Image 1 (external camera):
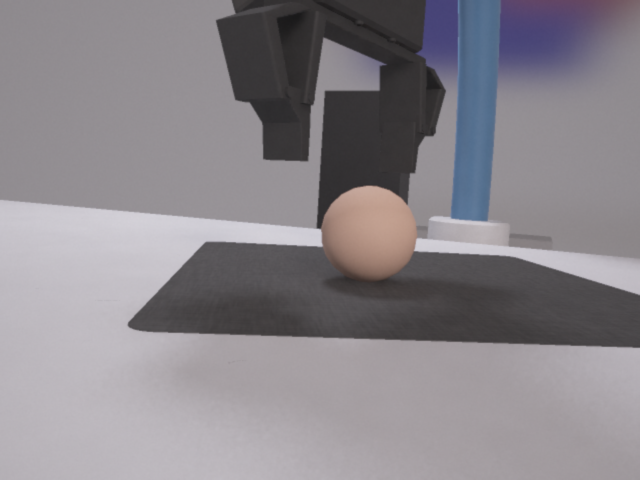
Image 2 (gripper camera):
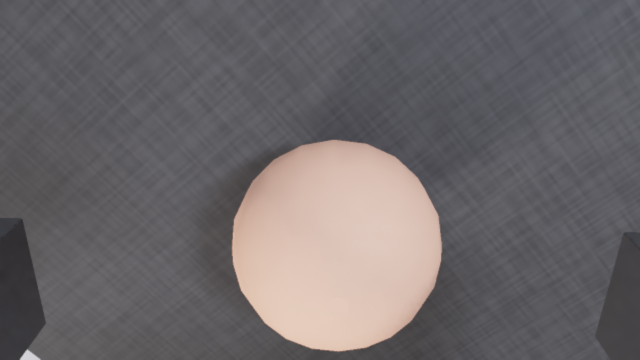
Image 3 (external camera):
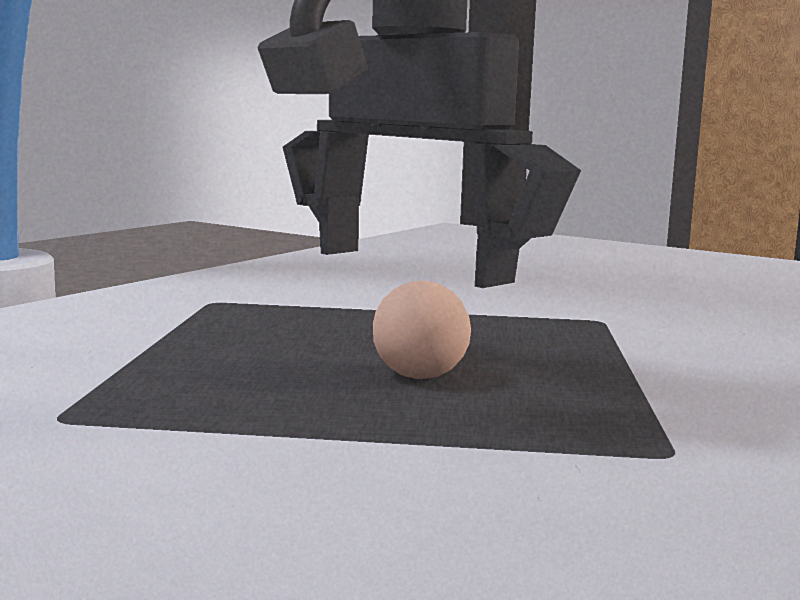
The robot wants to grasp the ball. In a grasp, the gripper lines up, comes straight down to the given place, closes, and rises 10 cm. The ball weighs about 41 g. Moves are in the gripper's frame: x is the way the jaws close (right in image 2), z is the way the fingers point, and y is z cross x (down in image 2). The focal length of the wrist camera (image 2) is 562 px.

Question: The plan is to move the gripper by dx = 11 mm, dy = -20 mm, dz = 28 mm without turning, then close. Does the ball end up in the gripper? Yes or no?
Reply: No
